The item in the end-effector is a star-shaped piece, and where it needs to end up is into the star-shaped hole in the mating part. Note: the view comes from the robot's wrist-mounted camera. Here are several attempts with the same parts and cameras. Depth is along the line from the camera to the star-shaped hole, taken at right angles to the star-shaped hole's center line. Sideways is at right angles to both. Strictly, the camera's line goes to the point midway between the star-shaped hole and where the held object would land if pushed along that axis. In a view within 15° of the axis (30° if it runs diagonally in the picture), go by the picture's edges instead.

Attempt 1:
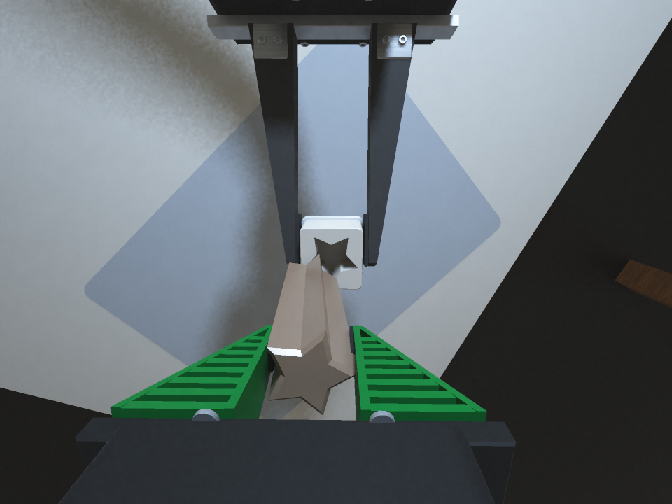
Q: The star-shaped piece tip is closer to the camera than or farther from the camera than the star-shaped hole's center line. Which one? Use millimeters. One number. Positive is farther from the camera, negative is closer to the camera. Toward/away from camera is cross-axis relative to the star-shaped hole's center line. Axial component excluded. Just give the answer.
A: 11.1
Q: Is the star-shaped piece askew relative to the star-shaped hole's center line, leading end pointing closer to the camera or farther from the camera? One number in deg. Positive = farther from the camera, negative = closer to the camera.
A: 5
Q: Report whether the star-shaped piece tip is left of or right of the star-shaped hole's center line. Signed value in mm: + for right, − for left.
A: -9.1
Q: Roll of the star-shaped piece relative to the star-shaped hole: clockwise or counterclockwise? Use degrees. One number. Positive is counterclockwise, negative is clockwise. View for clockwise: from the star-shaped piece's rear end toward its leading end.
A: 16
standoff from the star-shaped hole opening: 1.3 mm

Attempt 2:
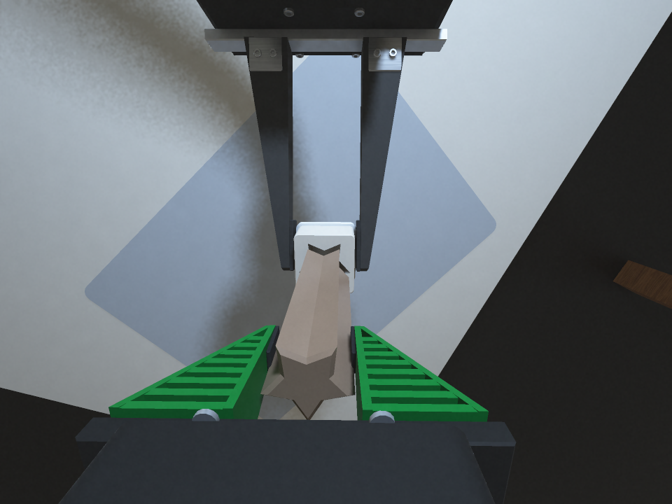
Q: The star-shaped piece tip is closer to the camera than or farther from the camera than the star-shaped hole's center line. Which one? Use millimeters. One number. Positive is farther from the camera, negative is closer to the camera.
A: 0.0
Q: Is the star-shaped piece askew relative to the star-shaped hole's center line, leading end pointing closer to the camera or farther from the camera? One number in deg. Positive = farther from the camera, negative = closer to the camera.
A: 0
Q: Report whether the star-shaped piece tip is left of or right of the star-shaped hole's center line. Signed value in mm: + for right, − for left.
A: 0.0
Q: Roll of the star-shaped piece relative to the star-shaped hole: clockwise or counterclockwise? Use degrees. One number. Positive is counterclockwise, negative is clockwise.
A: 0
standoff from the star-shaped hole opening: 6.0 mm

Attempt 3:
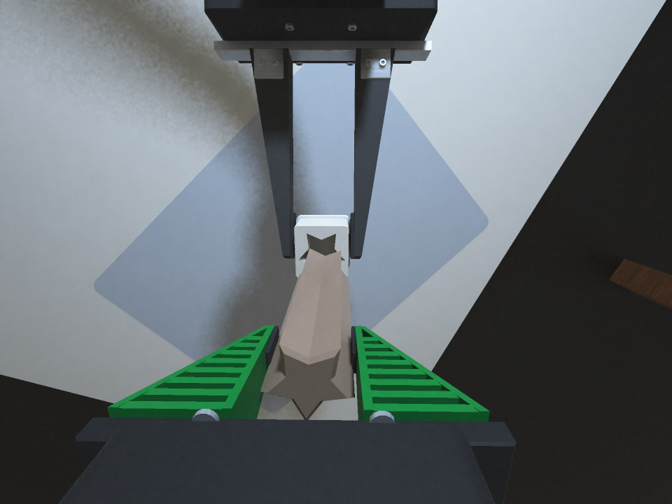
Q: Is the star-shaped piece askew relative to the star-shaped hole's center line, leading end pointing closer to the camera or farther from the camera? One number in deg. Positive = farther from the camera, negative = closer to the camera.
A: 0
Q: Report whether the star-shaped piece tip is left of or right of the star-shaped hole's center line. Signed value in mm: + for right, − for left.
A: 3.0
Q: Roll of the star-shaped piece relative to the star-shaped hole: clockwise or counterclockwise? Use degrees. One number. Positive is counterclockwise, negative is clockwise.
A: -4
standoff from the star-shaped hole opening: 27.1 mm

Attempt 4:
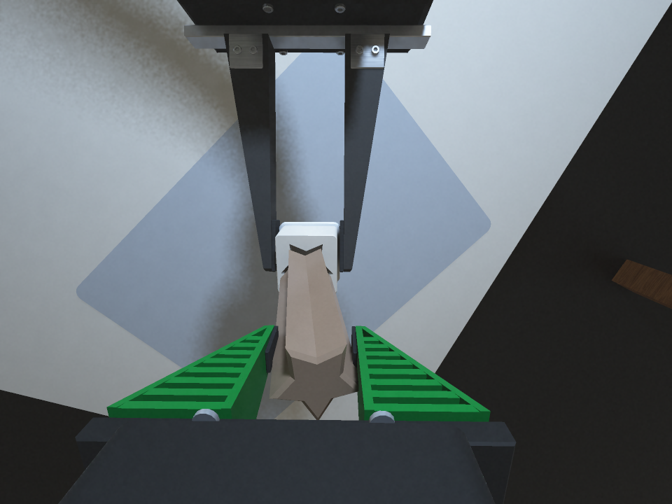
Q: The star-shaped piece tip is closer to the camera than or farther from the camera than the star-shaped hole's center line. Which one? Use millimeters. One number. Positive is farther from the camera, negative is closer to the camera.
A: 0.4
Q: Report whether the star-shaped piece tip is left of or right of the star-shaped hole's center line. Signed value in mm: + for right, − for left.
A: -0.1
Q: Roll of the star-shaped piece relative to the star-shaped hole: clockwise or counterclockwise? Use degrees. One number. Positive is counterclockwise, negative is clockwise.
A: 0
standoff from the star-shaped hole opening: 3.8 mm

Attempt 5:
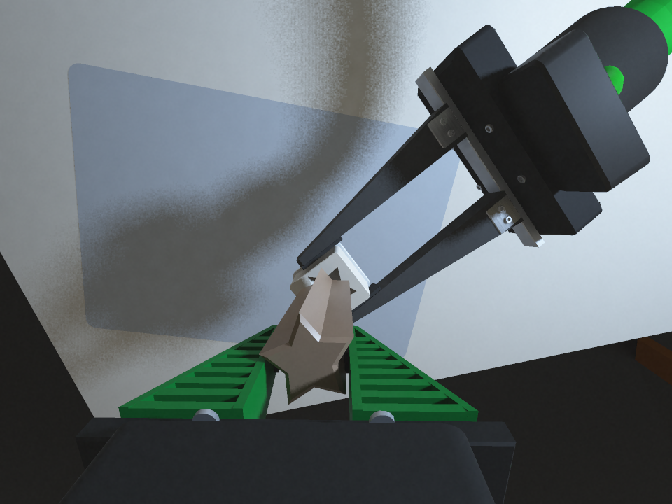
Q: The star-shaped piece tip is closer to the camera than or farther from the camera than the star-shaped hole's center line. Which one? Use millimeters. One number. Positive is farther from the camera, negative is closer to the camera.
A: -1.8
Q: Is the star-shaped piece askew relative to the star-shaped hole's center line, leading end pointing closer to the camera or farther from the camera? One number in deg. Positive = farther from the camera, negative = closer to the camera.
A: 7
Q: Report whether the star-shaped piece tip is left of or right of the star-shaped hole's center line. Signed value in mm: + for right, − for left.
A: -1.8
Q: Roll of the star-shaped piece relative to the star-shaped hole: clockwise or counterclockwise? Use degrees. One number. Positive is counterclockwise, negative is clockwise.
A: 28
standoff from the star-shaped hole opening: 7.0 mm

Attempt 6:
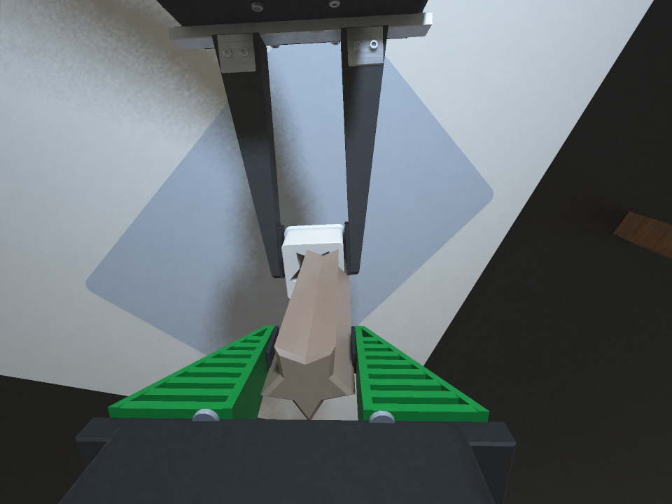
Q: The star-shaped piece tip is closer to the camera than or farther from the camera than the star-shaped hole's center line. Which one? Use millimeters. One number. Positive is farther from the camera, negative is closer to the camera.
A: -4.6
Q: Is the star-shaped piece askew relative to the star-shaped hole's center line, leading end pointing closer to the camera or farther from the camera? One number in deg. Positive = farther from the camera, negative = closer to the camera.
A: 6
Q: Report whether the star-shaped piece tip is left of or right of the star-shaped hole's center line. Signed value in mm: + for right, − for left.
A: 4.7
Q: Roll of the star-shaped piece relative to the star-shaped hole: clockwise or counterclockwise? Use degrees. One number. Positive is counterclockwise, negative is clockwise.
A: -1
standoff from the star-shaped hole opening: 4.0 mm

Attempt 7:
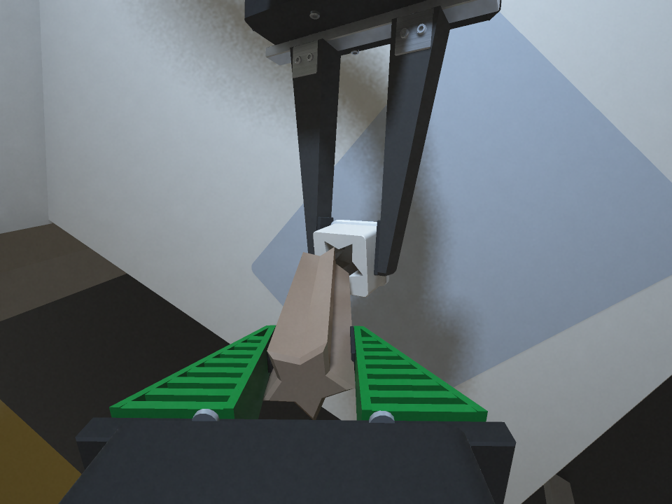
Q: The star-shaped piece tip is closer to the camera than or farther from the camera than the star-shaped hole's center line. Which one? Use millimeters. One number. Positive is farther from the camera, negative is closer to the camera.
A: 5.2
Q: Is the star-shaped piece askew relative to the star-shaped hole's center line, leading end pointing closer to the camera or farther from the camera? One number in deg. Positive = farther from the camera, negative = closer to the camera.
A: 27
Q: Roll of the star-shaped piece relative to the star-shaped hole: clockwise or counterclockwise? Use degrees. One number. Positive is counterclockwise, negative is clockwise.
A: 6
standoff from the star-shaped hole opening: 7.6 mm

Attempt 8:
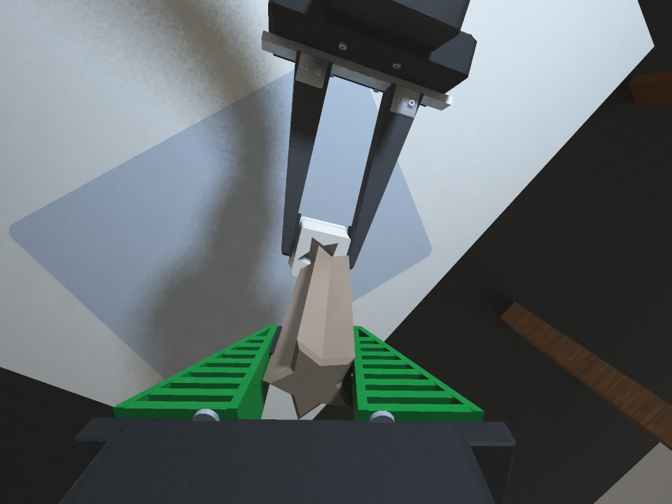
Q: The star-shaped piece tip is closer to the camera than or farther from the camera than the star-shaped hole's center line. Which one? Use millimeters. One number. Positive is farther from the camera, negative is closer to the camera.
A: -7.3
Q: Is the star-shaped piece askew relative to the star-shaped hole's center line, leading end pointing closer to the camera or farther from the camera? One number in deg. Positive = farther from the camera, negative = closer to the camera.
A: 3
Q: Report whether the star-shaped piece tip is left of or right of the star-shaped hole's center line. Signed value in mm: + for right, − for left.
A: 1.9
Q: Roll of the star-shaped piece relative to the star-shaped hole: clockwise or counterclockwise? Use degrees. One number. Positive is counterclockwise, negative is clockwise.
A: -4
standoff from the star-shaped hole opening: 39.1 mm
